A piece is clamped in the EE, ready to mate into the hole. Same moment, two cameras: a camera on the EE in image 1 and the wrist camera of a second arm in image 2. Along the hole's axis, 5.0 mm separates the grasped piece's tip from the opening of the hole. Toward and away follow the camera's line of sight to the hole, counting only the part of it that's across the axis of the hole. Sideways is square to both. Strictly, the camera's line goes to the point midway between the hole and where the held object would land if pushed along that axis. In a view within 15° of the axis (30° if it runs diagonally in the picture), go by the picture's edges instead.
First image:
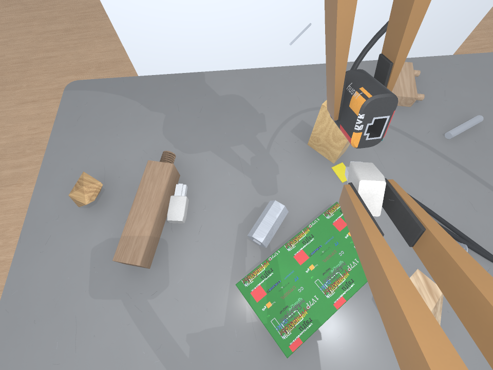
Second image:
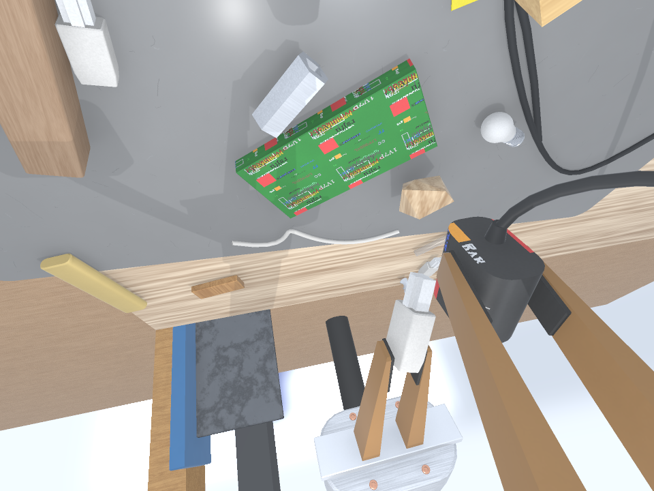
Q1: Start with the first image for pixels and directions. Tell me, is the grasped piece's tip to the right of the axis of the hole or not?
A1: No
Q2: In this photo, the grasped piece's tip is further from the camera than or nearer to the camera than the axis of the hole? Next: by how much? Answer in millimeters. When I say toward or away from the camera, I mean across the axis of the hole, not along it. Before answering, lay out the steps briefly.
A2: The first image: tip at x=355, y=171, hole at x=377, y=128
The second image: tip at x=423, y=276, hole at x=471, y=305
Let g be the gap along the axis, d the offset away from the first image's camera, and s the offset to the right in the first image
s ≈ -22.3 mm
In the first image it looks 11.4 mm out along the axis: 0.72 g + 0.69 d + 0.07 s = 11.4
In the second image it looks -5.2 mm out along the axis: 0.71 g - 0.7 d - 0.04 s = -5.2
Solving: g = 4.9 mm, d = 13.7 mm
Answer: 13.7 mm further
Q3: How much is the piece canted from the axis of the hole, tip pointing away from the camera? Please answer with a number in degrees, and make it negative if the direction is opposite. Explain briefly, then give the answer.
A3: If it were straight, the piece would be seen about 51° from end-on
It's seen about 18° from end-on
Its tail end leans 51 - 18 = 33° nearer to the camera, so its tip points further from the camera
Answer: 33
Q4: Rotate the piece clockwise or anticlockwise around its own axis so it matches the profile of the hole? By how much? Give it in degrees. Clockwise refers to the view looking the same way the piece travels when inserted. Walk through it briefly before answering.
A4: Across its tip, its midline runs from x=347, y=170 to x=363, y=171
Matched to the hole, that would run from x=347, y=170 to x=363, y=171
So it's rolled about 0°
Answer: 0°
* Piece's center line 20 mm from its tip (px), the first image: x=360, y=181
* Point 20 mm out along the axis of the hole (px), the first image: x=398, y=150
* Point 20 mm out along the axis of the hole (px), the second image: x=461, y=336
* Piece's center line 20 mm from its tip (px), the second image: x=412, y=317
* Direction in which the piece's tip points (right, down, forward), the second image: [0.20, -0.97, -0.15]
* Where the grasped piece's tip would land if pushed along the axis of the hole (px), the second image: x=424, y=268
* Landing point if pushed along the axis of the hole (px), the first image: x=351, y=165
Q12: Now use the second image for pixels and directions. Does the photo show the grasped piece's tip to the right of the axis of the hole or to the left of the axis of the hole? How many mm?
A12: 21.6 mm left
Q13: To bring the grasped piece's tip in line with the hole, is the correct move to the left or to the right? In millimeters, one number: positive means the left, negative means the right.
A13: -21.6
